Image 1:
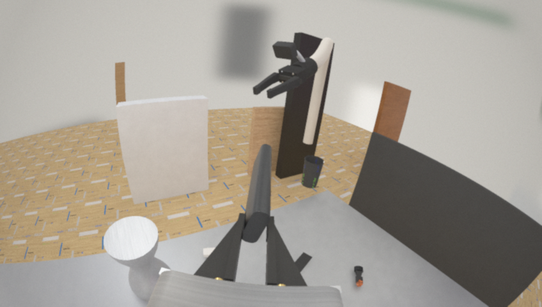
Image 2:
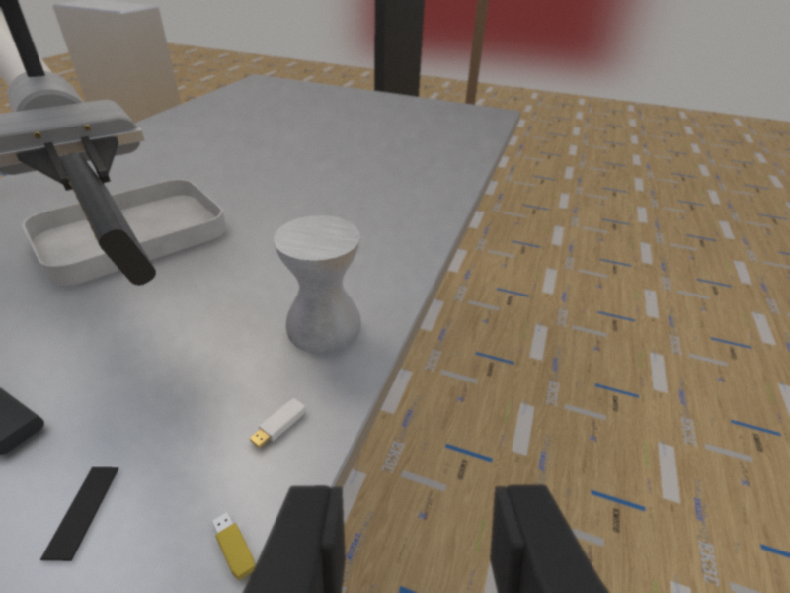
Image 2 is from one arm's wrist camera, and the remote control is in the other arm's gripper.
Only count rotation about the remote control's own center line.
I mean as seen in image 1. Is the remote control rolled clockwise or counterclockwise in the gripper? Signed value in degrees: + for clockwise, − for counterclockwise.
17
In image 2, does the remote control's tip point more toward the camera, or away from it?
Toward
